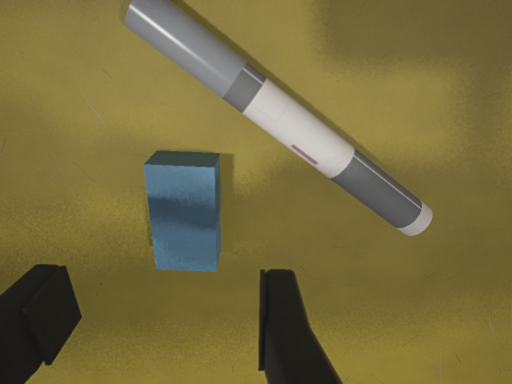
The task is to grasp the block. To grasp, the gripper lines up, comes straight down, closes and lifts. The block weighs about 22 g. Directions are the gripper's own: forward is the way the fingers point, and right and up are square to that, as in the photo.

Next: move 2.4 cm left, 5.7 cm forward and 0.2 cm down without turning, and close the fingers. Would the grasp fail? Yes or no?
Yes

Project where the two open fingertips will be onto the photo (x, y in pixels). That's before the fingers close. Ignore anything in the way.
[89, 205] and [207, 207]
